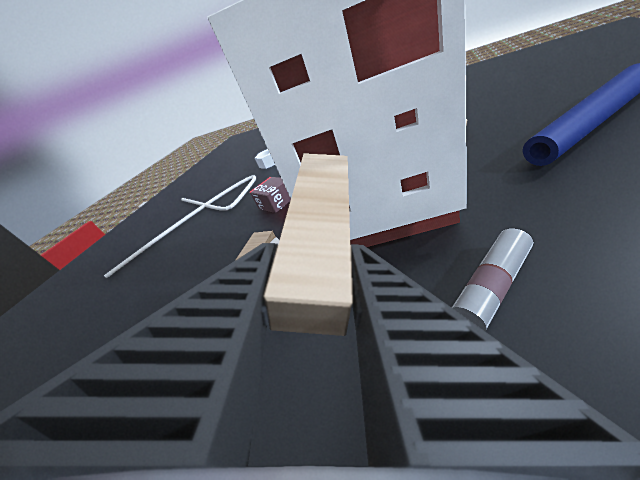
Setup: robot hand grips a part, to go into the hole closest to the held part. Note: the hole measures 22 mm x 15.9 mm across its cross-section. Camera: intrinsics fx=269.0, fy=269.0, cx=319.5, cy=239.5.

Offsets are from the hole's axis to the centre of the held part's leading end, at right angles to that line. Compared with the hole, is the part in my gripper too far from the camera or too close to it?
It's too far from the camera.
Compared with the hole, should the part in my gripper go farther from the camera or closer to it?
It should go closer to the camera.
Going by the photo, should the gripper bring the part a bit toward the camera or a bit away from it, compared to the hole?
A bit toward the camera, 1.8 mm.
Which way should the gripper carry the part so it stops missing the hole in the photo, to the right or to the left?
It should carry it to the left.
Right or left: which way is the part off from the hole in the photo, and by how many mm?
Right, 3.8 mm
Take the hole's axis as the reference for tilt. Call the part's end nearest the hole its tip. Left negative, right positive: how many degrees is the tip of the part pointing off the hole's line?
5°
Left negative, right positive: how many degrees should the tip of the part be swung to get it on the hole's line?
-5°
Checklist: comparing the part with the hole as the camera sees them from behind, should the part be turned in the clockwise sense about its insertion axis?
No
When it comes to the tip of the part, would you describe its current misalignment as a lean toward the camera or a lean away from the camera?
Toward
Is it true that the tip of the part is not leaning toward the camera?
No
